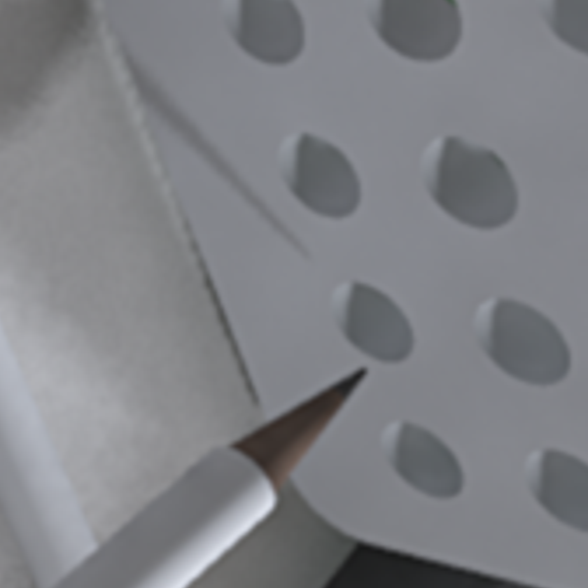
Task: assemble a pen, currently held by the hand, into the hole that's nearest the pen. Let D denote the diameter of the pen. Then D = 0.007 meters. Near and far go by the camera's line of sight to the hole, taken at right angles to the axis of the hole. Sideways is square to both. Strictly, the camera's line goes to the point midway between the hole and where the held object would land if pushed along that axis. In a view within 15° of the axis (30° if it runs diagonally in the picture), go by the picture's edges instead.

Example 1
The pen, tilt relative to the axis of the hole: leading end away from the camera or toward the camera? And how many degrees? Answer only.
1 deg toward
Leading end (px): (364, 370)
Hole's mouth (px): (372, 322)
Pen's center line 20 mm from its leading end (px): (215, 501)
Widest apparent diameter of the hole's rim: 99 px
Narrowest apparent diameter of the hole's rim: 59 px
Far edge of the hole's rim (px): (349, 341)
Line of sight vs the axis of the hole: 53 deg
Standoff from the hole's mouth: 4 mm
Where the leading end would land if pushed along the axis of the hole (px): (394, 346)
